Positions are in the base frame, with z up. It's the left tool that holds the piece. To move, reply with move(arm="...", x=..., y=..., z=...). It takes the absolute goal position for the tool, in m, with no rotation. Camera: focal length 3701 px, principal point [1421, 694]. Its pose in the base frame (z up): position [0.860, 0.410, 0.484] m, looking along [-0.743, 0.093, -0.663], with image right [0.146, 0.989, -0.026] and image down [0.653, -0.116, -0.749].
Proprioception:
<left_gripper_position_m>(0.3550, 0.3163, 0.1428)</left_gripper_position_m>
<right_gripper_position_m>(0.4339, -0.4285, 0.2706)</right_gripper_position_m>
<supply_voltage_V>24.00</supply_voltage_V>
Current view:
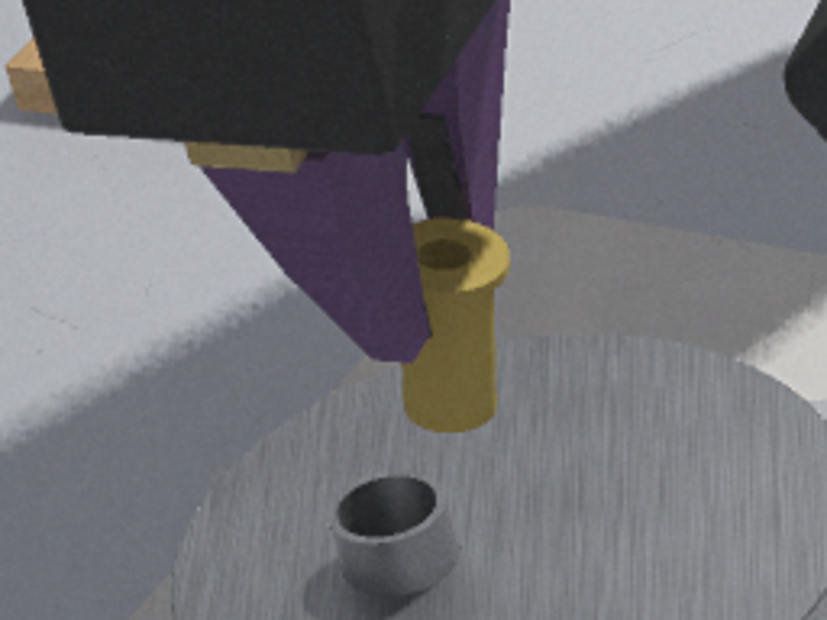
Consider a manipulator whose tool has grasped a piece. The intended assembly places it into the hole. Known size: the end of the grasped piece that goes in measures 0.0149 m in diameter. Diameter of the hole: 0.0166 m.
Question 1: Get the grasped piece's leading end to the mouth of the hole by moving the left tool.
move(arm="left", x=0.3503, y=0.3010, z=0.1201)
